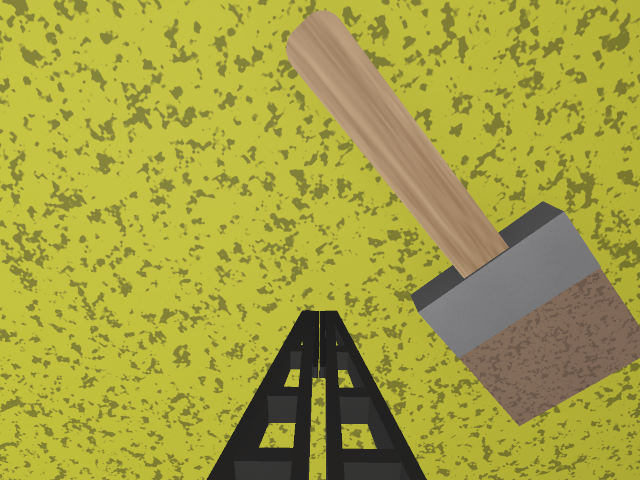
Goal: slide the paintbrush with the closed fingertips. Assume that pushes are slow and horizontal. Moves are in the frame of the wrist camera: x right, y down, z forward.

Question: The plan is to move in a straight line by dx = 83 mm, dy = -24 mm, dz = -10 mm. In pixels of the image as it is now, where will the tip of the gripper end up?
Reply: [556, 250]

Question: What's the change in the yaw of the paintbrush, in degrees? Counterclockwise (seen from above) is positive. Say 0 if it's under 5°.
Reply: -13

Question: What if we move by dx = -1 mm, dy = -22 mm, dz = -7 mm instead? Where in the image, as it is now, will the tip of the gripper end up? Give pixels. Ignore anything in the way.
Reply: [318, 257]
